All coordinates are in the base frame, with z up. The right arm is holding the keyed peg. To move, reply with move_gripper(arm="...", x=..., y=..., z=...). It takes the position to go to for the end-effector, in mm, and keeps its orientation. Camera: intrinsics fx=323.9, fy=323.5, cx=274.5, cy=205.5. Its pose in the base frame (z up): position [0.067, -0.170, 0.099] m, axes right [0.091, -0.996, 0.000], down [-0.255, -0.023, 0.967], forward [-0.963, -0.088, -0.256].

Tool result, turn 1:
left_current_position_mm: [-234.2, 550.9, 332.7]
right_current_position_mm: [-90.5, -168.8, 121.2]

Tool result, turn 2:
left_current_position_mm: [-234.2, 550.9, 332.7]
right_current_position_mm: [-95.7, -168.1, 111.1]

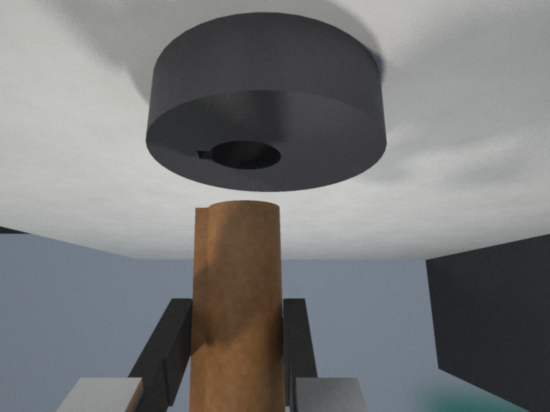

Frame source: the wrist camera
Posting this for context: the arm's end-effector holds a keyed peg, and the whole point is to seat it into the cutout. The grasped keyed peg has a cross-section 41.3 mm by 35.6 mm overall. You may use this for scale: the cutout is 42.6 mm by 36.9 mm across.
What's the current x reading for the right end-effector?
-95.7
